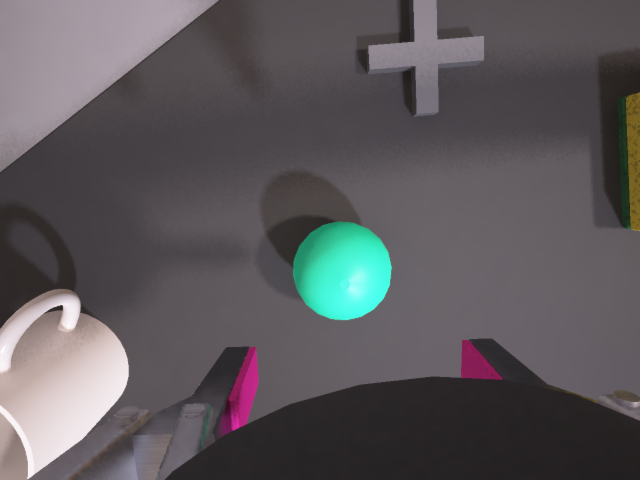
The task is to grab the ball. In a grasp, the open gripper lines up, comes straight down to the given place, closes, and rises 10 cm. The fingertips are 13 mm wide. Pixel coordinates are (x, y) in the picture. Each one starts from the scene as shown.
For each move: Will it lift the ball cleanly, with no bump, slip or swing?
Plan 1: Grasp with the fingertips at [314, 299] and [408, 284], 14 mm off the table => No.
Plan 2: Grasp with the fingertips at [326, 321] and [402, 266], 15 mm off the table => No.
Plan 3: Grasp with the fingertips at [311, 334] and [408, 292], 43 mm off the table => No.
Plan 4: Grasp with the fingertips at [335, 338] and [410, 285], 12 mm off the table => No.
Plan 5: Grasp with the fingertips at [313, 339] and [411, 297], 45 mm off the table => No.
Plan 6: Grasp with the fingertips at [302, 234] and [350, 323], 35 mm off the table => Yes.
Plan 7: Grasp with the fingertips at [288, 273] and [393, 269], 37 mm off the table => Yes.
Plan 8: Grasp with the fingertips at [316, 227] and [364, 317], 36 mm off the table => Yes.
